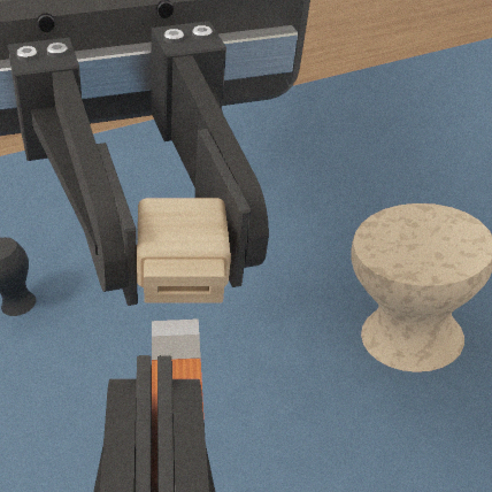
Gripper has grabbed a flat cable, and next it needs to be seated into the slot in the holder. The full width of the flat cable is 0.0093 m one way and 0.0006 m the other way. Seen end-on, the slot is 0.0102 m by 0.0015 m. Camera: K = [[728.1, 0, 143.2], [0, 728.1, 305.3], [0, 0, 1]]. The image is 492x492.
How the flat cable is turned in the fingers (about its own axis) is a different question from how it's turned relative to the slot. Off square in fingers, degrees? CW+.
-4°
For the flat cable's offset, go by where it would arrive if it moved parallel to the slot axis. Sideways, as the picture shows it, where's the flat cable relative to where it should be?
Too far left
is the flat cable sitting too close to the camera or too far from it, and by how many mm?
too far from the camera, 2 mm
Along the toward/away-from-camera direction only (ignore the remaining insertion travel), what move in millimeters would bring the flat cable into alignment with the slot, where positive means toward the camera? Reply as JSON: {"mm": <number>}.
{"mm": 2}
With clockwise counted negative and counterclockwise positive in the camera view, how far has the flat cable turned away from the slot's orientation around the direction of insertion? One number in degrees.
+4°
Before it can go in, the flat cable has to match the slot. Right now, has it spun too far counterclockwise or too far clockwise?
counterclockwise
